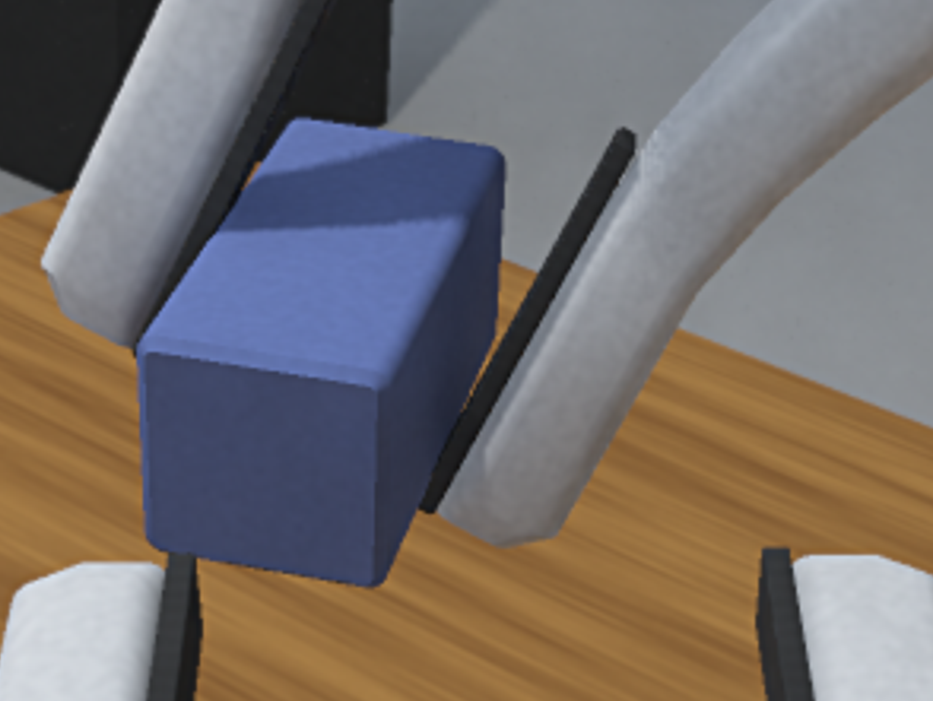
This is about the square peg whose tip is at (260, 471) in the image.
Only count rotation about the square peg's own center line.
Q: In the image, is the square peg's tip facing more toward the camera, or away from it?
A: toward

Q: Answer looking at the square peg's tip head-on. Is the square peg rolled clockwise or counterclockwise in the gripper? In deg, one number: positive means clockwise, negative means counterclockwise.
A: -23
